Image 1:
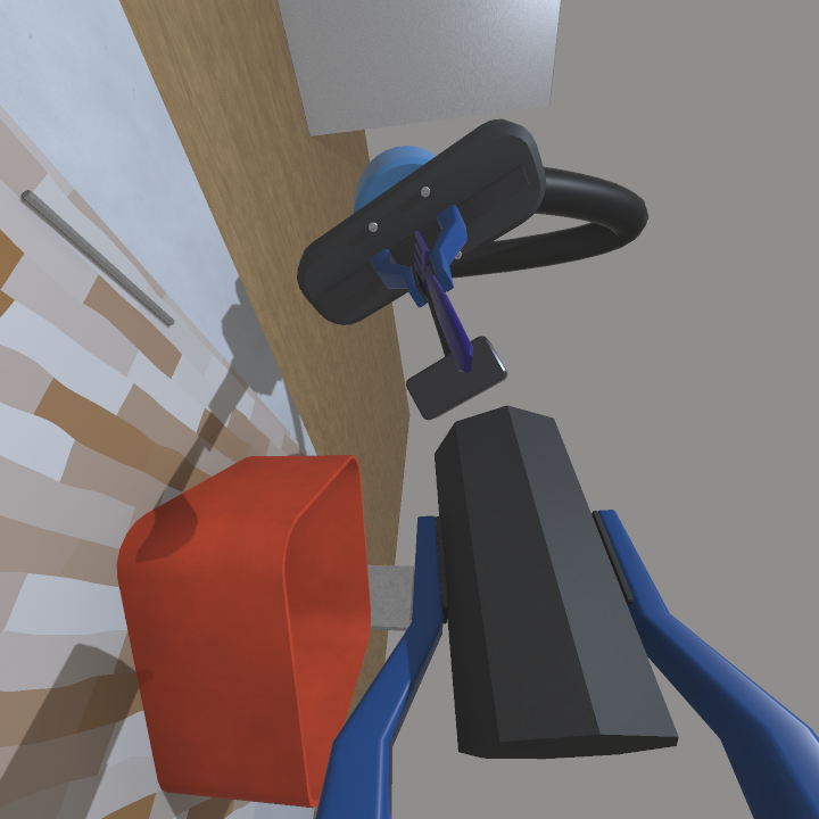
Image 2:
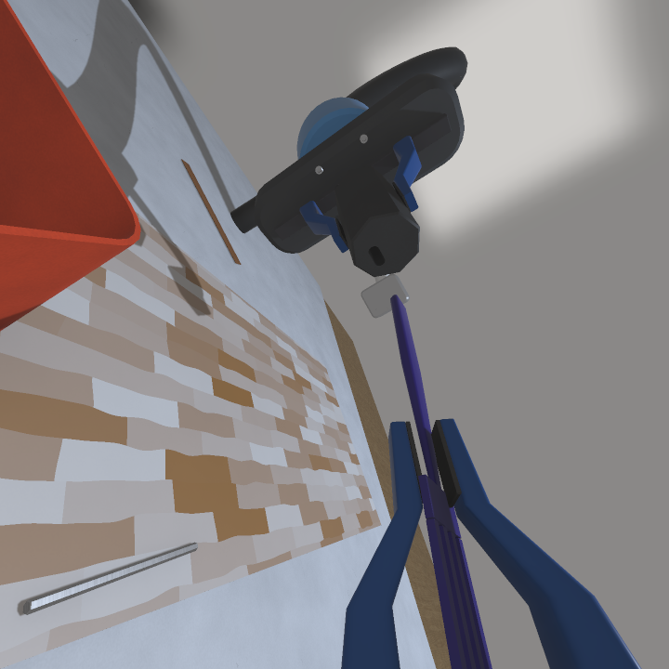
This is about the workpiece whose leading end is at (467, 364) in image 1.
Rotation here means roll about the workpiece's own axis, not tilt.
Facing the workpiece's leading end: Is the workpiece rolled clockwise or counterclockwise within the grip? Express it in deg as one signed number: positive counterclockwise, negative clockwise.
-31.9
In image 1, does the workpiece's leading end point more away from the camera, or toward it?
Toward
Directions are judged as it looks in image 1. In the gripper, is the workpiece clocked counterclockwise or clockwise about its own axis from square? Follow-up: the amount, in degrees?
Clockwise, 31.9°
